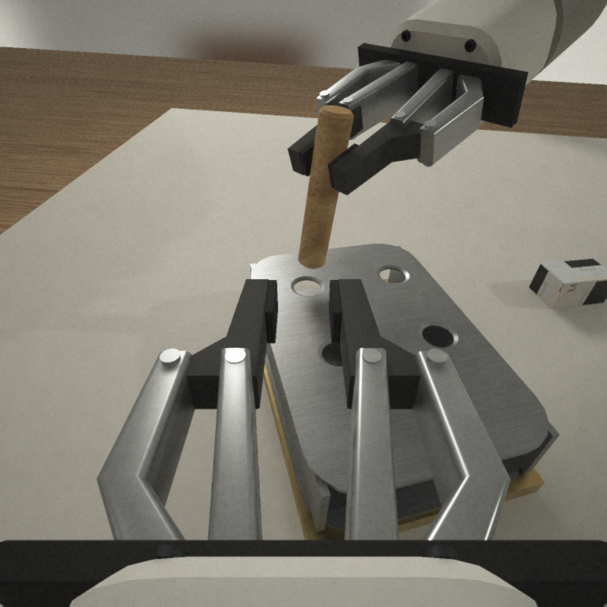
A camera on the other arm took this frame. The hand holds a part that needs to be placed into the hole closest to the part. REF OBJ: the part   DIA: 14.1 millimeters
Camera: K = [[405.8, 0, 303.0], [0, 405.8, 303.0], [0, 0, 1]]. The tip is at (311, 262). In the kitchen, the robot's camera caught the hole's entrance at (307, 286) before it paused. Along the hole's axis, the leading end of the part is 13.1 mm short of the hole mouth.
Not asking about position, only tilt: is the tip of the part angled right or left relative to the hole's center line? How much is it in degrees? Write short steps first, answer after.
Tip at (311, 262)
50 mm back along its center line: (327, 167)
If it were straight, that would be at (317, 166)
The difference has a component of 10.4 px right
At about 2.3 px/mm, that's 10.4 / 2.3 = 4.5 mm
Its tail end leans asin(4.5 / 50) = 5° that way, so its tip points left
Answer: Left, 5°

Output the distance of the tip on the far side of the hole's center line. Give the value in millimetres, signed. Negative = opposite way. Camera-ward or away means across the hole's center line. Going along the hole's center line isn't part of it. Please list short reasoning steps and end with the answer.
Tip at (311, 262), hole at (307, 286)
Gap along the axis ≈ 13.1 mm
Pushed straight in, it lands at (310, 282)
Its miss has a component of 3.5 px away from the camera
Scale that way ≈ 1.13 px/mm
Offset = 3.5 / 1.13 = 3.1 mm
Answer: 3.1
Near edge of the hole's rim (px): (307, 294)
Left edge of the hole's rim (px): (293, 285)
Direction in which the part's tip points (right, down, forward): [-0.13, 0.76, 0.63]
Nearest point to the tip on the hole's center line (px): (308, 265)
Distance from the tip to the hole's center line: 3.3 mm
